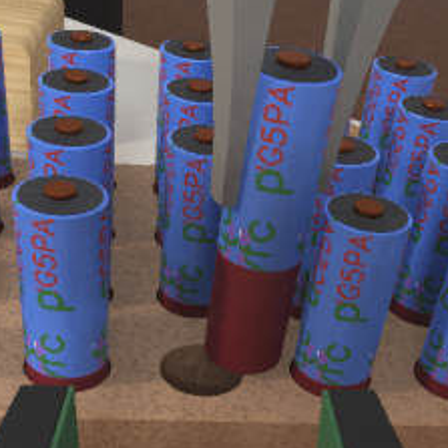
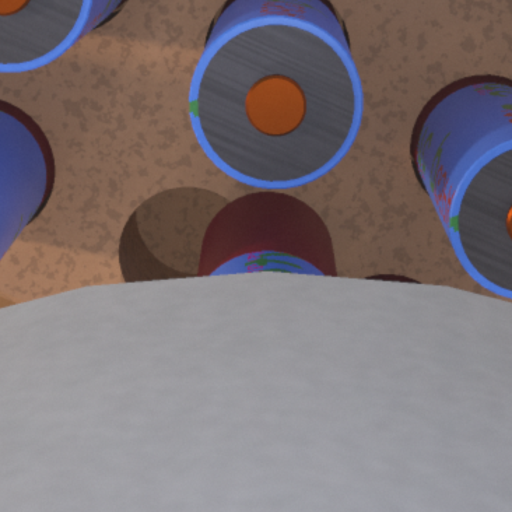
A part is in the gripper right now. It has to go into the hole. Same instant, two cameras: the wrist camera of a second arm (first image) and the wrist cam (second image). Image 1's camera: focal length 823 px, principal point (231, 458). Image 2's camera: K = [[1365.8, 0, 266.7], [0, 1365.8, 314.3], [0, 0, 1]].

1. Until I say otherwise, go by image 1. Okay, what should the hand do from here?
Move the part 8.9 mm left and 6.5 mm towards the camera. Then guide it straight in.
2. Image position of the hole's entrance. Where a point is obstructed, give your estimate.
(201, 369)
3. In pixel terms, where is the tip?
(242, 350)
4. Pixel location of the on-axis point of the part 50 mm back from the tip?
(278, 144)
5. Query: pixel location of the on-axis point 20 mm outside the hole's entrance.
(209, 295)
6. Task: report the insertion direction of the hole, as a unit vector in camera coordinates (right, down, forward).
[-0.10, 0.72, 0.68]
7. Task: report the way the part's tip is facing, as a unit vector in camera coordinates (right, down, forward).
[-0.13, 0.70, 0.70]
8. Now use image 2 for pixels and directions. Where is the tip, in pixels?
(267, 254)
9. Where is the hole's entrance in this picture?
(188, 255)
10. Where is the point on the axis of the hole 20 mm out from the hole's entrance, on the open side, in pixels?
(177, 298)
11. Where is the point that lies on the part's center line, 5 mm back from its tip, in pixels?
(267, 266)
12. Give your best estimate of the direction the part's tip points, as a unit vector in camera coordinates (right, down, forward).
[0.00, -0.34, 0.94]
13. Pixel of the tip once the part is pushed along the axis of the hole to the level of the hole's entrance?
(267, 251)
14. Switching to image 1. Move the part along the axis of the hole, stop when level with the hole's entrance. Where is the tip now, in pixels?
(241, 357)
